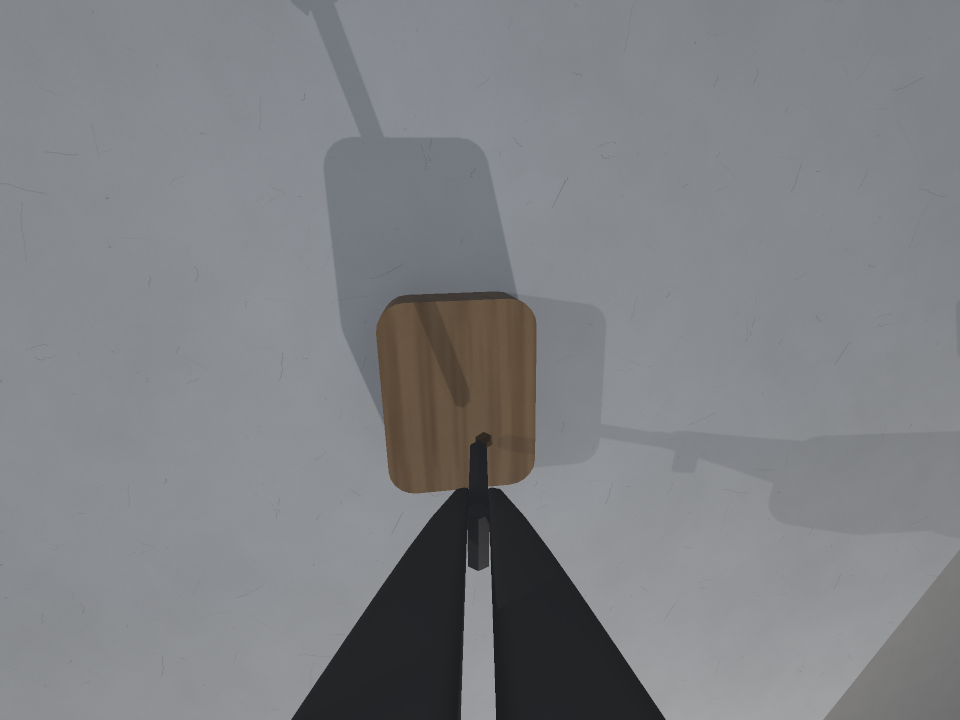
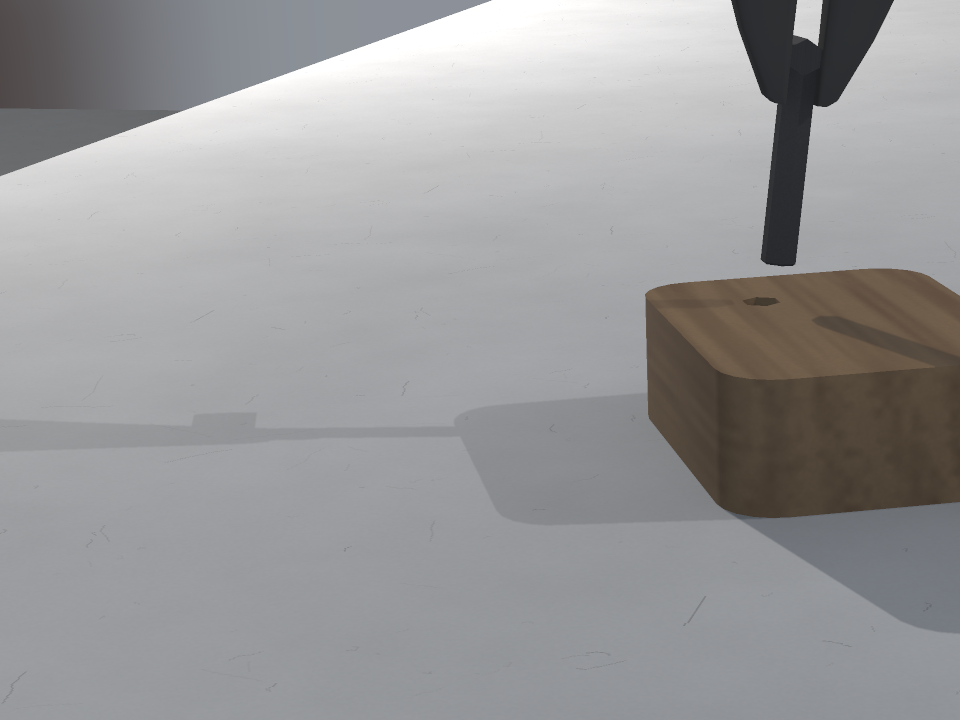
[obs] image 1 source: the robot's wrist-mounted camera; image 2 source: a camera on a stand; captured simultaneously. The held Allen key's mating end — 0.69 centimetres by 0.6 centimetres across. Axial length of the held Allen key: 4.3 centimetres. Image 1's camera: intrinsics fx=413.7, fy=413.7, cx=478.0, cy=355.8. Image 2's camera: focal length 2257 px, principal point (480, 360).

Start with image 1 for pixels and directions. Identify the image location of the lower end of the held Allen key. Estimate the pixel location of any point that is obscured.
(478, 448)
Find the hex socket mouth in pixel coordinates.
(483, 440)
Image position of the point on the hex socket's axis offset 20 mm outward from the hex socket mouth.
(492, 467)
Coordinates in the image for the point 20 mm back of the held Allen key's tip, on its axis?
(478, 479)
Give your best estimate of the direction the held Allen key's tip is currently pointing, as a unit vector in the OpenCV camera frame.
[0.00, -0.30, 0.95]
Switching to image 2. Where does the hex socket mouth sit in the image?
(761, 301)
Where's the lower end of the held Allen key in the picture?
(777, 263)
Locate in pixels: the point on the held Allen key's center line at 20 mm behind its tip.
(789, 159)
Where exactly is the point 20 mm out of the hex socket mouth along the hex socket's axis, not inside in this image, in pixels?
(760, 199)
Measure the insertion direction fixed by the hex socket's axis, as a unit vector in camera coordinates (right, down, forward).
[0.04, 0.96, 0.26]
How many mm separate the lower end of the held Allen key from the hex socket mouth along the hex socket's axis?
7.4 mm
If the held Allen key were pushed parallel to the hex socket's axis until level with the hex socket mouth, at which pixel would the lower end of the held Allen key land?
(778, 301)
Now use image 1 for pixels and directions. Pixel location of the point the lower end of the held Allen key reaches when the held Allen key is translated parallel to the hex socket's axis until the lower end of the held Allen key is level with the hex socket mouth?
(475, 439)
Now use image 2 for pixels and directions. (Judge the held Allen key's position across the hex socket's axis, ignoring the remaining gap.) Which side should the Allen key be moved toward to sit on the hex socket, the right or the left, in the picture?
left
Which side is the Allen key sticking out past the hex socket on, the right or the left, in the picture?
right
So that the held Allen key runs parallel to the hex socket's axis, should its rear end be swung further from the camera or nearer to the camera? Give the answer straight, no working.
nearer
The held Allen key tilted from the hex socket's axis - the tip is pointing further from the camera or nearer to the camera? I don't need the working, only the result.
nearer
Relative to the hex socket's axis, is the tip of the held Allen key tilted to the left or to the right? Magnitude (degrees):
7 degrees left
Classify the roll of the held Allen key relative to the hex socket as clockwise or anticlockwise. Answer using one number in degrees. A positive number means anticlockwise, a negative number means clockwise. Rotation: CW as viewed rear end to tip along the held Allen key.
-1
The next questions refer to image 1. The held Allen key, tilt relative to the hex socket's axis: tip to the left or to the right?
right
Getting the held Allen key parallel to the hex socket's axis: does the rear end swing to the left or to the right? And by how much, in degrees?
8 degrees right
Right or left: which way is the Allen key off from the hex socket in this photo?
It's off to the left.
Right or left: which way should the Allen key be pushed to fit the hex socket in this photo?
It should be pushed to the right.
